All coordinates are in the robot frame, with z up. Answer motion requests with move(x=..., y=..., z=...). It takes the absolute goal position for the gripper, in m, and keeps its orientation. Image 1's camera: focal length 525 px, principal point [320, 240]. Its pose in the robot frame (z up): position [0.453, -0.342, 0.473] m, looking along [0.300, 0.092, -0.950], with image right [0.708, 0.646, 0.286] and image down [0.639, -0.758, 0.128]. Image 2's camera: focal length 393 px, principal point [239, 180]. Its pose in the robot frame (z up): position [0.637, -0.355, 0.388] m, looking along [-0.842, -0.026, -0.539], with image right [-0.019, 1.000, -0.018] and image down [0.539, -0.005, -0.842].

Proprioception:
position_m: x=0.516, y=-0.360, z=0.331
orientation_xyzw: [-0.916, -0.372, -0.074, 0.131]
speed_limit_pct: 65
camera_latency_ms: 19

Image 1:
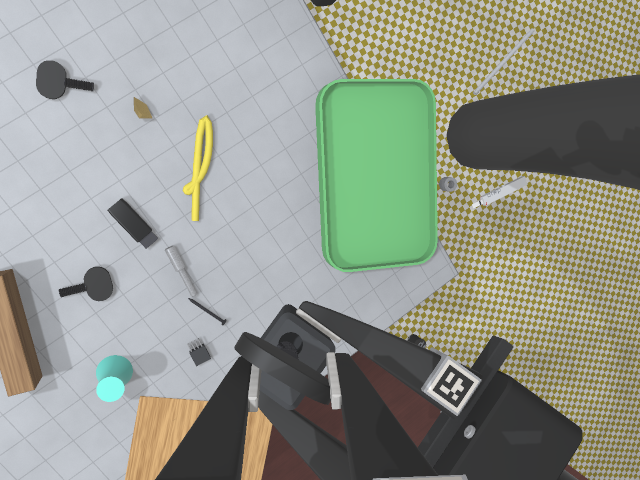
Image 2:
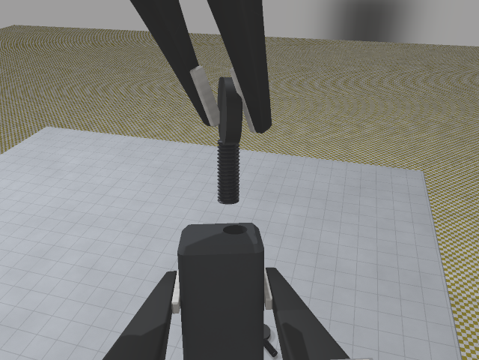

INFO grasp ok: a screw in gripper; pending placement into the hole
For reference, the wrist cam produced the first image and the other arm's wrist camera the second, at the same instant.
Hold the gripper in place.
move(x=0.516, y=-0.360, z=0.331)
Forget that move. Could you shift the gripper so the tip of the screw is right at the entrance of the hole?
move(x=0.520, y=-0.358, z=0.321)
